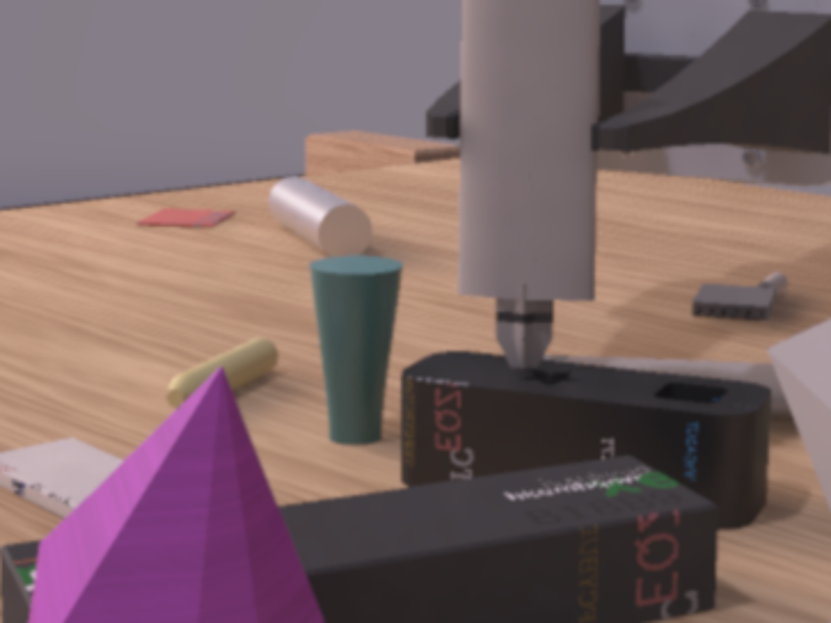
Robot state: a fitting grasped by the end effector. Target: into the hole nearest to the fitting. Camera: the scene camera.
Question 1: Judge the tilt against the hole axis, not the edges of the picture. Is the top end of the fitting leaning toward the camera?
No
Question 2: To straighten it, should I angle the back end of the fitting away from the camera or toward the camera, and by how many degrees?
Toward the camera, 7.7 degrees
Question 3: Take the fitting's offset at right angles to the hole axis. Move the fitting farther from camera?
No
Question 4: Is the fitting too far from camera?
Yes
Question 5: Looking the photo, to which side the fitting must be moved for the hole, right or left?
Right
